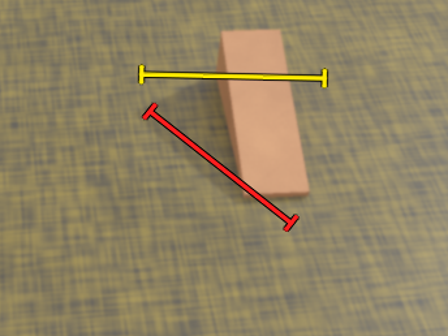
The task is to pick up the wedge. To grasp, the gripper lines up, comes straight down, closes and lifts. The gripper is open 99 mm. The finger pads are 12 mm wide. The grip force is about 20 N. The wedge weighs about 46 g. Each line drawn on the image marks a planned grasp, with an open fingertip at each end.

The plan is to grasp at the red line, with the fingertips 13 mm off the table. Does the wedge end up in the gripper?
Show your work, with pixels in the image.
Open fingertips: [149, 111] and [291, 223]
Way in: clear.
Between the pads: nothing. They close 10 mm short of it.
Answer: No
